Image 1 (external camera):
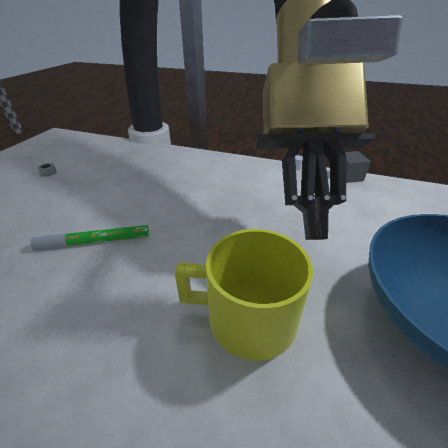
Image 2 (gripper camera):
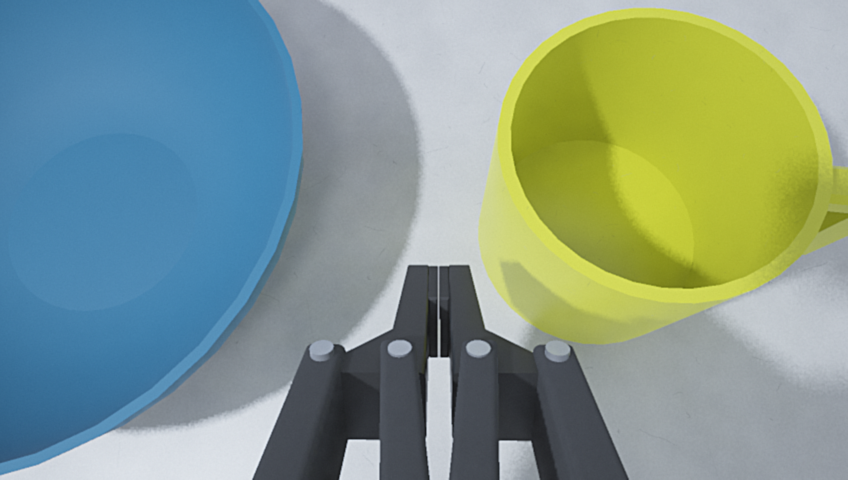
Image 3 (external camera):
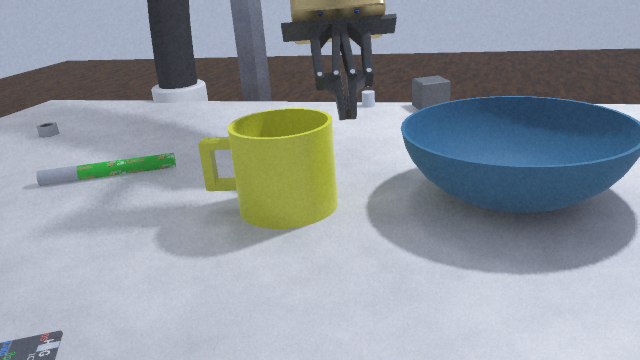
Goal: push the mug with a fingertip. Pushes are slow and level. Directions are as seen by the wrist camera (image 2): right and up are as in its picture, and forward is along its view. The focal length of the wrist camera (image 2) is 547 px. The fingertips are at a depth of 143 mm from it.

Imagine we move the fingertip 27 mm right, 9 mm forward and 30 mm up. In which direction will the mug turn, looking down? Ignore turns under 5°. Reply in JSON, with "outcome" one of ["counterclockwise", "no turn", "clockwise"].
{"outcome": "clockwise"}

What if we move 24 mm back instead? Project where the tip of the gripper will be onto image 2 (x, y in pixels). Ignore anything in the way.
[441, 305]

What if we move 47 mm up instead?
[438, 116]
